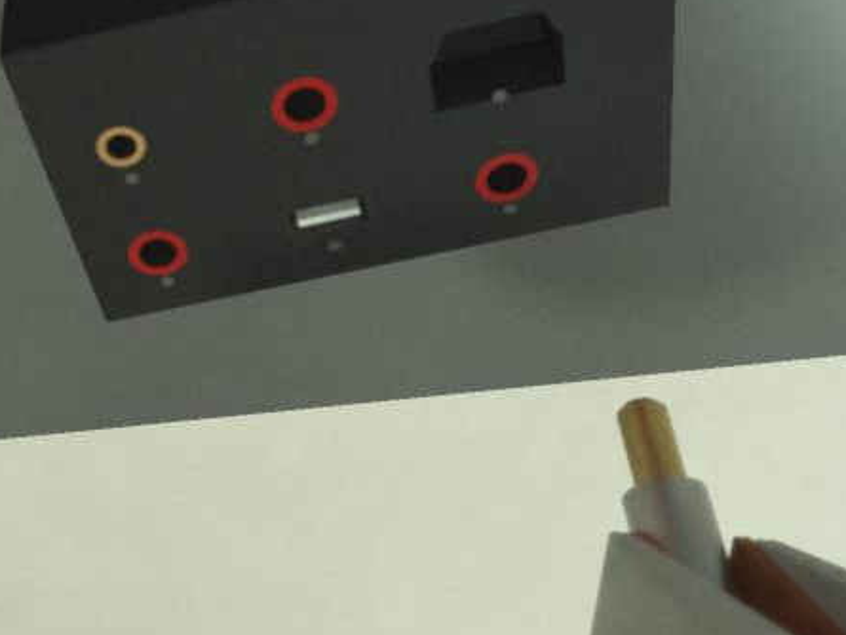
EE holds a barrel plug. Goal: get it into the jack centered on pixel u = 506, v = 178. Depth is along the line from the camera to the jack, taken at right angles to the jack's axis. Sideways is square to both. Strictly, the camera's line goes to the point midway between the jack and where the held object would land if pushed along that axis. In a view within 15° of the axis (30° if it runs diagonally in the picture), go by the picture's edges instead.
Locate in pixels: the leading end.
(640,406)
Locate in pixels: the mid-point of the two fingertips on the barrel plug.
(678,591)
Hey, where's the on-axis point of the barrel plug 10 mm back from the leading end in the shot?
(661,486)
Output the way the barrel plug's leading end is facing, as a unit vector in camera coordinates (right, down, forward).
[0.01, -0.78, 0.62]
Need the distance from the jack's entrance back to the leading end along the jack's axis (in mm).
52.0 mm
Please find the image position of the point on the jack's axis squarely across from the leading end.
(617,452)
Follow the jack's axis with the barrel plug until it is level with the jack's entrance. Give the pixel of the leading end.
(520,133)
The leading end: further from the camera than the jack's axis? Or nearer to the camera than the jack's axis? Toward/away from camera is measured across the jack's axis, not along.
nearer
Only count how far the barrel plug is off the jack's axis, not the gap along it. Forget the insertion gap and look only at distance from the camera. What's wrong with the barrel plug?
Too close to the camera.
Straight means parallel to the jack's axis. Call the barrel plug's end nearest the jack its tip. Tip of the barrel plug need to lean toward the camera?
No
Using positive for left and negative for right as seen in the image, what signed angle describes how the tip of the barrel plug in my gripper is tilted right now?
-7°
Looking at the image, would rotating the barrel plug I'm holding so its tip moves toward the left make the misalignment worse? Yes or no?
No
